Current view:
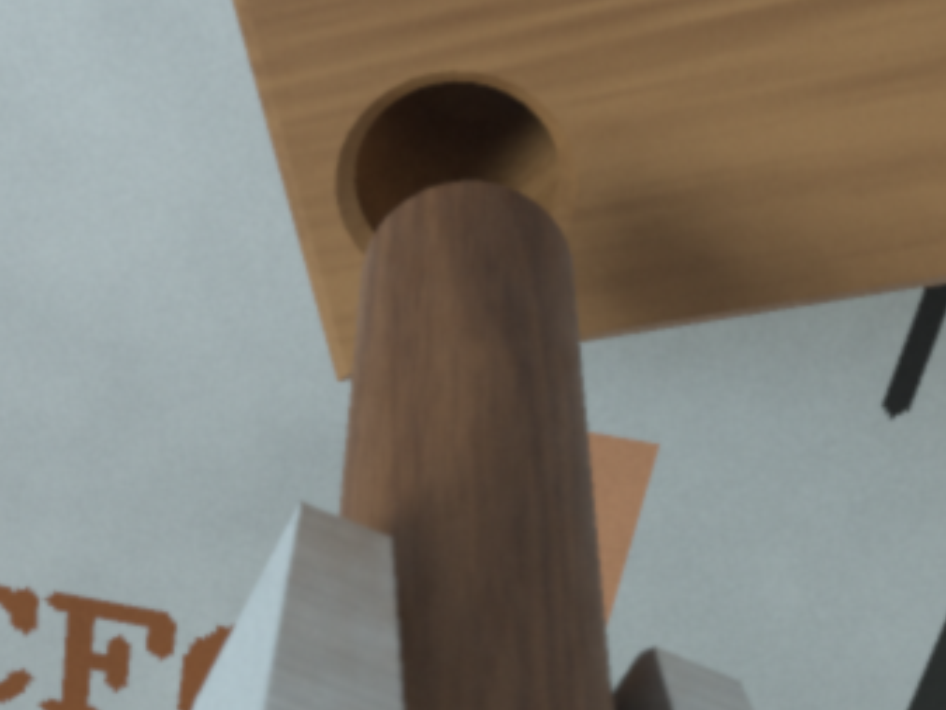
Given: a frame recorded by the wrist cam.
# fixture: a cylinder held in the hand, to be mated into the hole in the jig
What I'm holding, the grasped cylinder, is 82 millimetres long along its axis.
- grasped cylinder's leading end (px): (466, 281)
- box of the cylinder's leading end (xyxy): [361, 181, 573, 374]
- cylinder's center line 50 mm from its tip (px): (466, 603)
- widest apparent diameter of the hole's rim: 208 px
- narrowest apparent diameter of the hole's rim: 191 px
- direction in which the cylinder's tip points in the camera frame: [0.12, -0.60, 0.79]
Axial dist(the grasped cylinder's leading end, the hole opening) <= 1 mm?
no
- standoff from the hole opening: 19.7 mm
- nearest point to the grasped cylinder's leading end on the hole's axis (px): (436, 288)
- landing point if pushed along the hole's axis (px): (483, 179)
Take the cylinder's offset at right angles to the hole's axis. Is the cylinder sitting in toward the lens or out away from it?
in
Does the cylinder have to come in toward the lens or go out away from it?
out
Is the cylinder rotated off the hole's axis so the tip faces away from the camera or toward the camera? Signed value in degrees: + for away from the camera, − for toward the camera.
4
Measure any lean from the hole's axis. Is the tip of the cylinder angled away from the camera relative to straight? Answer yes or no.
yes
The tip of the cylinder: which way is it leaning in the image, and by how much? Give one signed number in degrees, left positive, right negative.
4°
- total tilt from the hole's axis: 5°
